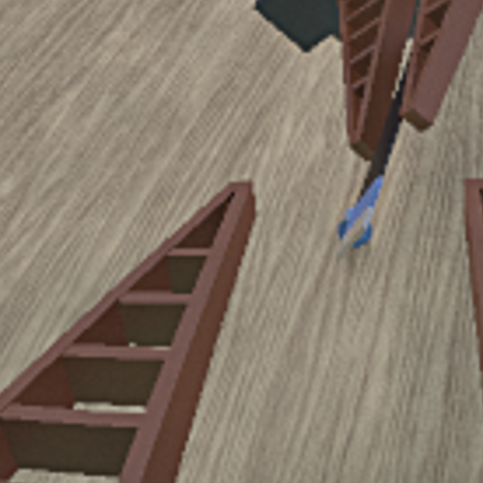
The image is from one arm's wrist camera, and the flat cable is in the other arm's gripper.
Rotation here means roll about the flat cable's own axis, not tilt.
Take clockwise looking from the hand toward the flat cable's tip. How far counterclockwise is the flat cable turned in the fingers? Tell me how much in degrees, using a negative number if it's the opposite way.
-20
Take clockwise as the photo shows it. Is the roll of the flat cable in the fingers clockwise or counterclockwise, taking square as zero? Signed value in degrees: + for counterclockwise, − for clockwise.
20
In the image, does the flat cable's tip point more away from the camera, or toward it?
toward
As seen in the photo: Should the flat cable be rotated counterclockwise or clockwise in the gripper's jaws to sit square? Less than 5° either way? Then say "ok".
clockwise
